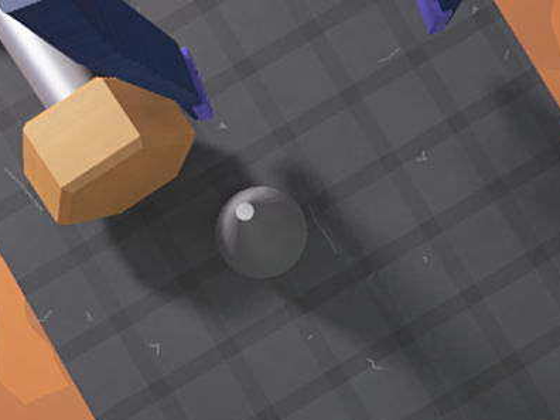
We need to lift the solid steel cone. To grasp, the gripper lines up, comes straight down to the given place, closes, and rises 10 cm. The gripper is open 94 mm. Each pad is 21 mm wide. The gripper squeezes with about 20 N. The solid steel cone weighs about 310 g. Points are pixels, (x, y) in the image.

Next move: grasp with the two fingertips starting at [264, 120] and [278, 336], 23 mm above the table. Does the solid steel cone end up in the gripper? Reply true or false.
true
